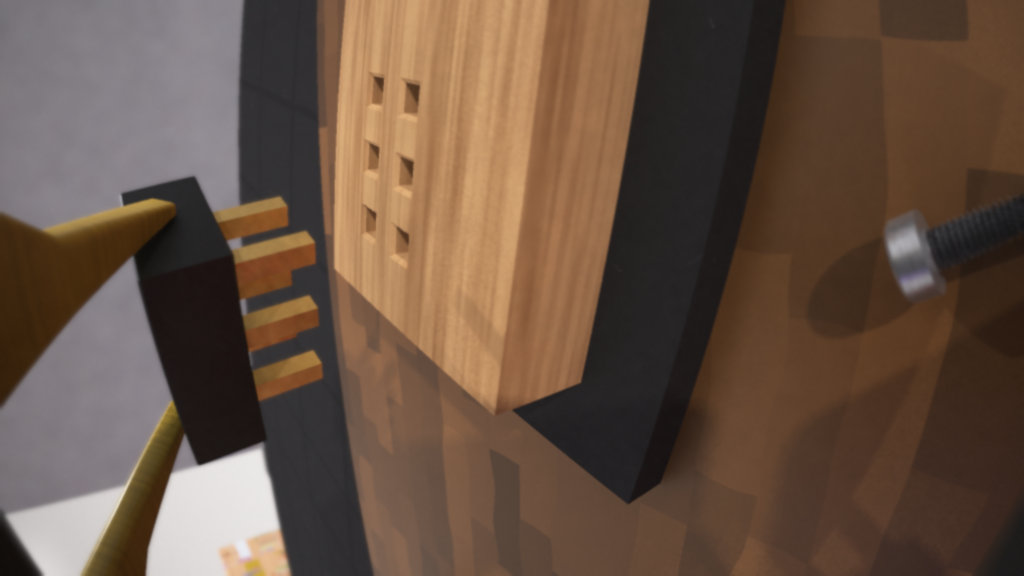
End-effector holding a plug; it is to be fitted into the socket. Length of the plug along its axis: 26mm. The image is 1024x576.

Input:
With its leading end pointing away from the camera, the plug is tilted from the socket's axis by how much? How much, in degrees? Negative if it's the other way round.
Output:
-1
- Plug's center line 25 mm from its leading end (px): [157, 333]
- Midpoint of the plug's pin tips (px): [300, 289]
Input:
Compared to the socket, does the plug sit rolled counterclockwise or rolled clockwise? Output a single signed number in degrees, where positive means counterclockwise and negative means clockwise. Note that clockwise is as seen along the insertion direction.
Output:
-11
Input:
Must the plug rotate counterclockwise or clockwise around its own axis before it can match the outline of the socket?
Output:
Counterclockwise
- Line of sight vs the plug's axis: 75 deg
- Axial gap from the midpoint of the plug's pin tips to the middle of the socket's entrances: 15.5 mm
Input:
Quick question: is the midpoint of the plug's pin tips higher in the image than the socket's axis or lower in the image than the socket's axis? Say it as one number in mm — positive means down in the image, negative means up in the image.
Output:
+18.4
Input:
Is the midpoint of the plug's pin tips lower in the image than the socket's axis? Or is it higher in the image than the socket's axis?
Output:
Lower
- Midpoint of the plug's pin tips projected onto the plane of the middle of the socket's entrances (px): [381, 274]
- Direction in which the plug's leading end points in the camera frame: [0.77, -0.26, 0.59]
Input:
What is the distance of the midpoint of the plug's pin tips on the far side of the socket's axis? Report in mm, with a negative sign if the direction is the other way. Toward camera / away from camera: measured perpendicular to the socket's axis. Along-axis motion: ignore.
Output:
+7.0
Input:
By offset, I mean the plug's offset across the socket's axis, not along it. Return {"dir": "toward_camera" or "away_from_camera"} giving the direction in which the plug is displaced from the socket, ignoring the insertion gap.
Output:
{"dir": "away_from_camera"}
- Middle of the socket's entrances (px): [386, 166]
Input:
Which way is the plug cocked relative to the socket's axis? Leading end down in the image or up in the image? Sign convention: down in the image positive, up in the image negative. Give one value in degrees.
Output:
-5
